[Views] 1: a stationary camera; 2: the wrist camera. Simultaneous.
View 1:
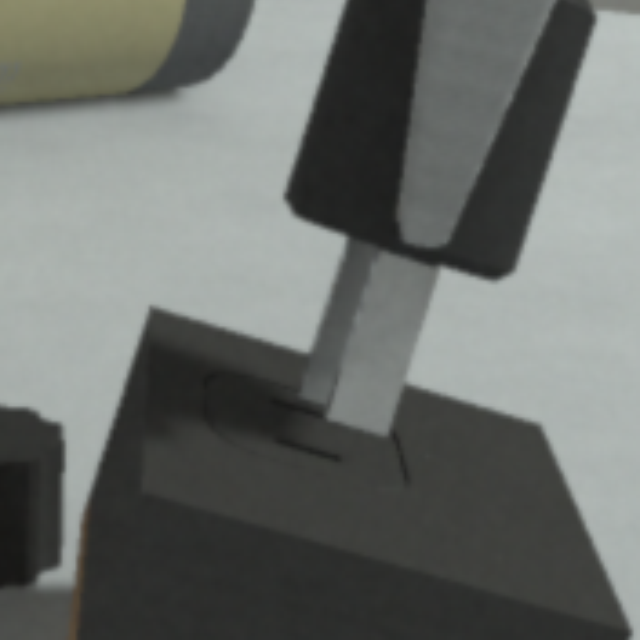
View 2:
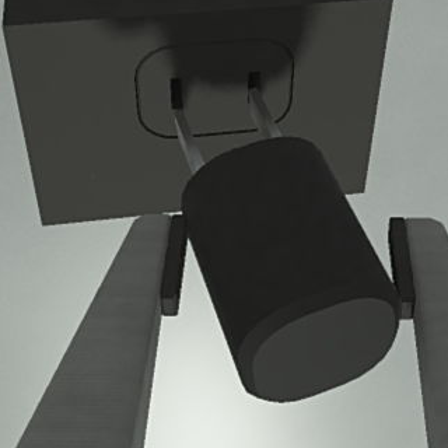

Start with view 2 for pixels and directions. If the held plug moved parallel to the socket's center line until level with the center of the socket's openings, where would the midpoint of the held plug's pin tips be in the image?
(215, 103)
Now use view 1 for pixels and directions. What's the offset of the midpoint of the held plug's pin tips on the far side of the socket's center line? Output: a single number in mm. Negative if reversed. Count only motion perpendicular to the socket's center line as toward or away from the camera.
+0.4
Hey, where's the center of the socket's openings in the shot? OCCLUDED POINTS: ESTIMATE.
(305, 429)
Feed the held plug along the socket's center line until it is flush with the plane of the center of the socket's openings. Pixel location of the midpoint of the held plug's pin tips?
(332, 437)
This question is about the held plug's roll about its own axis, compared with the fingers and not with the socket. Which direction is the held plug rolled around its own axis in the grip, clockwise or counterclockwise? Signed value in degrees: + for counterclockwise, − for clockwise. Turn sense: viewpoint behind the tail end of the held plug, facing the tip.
+4
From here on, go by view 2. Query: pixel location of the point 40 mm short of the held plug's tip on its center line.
(305, 308)
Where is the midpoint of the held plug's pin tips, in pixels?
(216, 111)
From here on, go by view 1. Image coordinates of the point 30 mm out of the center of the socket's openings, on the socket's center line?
(403, 148)
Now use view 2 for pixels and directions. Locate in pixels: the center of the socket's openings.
(215, 90)
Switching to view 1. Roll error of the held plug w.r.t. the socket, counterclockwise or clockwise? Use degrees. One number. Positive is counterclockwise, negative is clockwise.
+6
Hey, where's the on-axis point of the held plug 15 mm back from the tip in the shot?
(385, 275)
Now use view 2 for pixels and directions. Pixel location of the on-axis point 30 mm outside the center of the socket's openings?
(240, 233)
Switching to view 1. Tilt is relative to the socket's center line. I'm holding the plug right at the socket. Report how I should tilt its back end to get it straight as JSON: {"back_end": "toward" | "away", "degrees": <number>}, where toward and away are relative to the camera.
{"back_end": "toward", "degrees": 10}
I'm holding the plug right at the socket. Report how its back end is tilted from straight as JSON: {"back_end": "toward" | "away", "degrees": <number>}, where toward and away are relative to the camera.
{"back_end": "away", "degrees": 10}
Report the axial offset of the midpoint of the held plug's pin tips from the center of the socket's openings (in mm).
2.1 mm
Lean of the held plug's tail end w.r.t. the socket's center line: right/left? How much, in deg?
left, 1°
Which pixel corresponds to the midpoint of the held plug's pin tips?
(339, 418)
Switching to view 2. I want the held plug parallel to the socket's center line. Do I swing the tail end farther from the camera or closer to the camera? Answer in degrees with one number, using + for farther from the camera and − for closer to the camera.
-1
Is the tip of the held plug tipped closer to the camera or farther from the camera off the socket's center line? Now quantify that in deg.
closer, 1°
